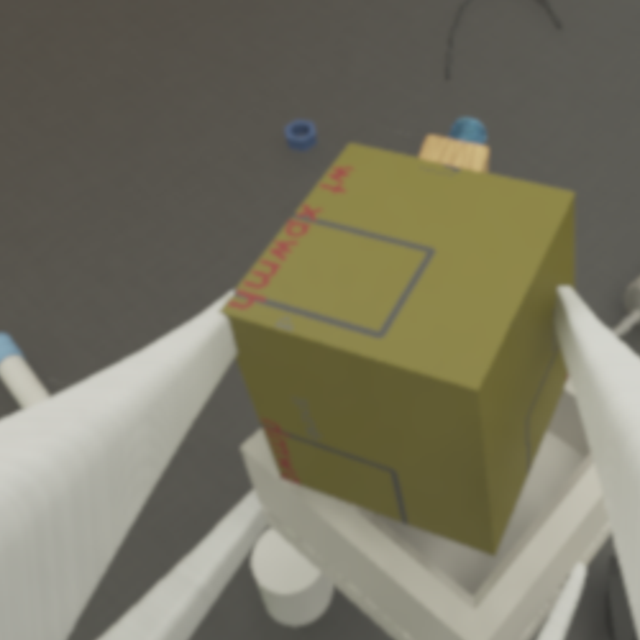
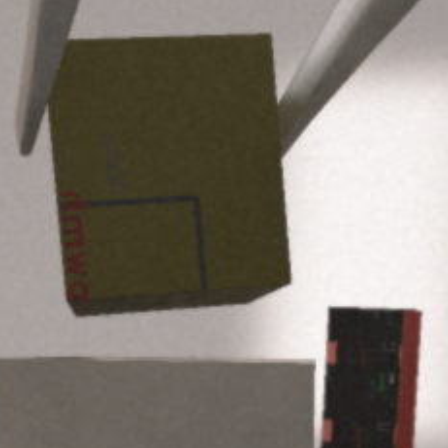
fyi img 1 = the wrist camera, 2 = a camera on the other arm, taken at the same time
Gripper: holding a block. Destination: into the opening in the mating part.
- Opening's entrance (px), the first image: (456, 429)
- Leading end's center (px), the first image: (432, 421)
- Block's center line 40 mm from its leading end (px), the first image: (404, 249)
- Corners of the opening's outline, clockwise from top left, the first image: (292, 442), (443, 301), (616, 416), (472, 592)
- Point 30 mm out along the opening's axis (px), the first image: (456, 327)
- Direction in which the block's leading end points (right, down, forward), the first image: [0.07, 0.74, 0.67]
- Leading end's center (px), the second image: (171, 302)
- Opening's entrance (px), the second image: (177, 358)
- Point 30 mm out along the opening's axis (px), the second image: (178, 201)
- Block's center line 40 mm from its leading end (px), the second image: (151, 82)
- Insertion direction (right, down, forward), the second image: [-0.01, 1.00, 0.06]
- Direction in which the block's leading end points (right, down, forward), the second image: [0.09, 1.00, 0.04]
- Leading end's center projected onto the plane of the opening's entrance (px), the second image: (170, 359)
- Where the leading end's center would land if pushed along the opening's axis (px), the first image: (433, 453)
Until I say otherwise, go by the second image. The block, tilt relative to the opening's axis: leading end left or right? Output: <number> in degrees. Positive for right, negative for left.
6
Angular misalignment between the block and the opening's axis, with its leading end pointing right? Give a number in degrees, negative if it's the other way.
6
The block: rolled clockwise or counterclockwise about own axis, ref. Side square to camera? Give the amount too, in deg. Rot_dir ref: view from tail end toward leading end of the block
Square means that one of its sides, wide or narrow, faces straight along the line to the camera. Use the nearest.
Counterclockwise, 6°
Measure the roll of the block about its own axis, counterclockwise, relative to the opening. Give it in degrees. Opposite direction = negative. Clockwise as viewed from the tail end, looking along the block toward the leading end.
17
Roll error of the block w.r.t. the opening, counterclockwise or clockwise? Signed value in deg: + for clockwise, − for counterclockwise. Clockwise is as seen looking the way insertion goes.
-17
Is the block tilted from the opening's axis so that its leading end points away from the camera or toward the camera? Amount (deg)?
Toward, 1°
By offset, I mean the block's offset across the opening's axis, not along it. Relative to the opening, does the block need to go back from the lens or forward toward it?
Back from the lens, 5.9 mm.
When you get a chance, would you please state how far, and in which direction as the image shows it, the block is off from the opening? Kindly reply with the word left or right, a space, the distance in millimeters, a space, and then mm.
left 1.2 mm
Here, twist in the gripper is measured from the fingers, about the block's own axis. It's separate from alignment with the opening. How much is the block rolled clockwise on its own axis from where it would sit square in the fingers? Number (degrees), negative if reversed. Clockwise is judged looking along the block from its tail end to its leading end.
23
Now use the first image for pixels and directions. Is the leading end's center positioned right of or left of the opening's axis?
Left
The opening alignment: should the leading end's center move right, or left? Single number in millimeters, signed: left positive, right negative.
-4.0
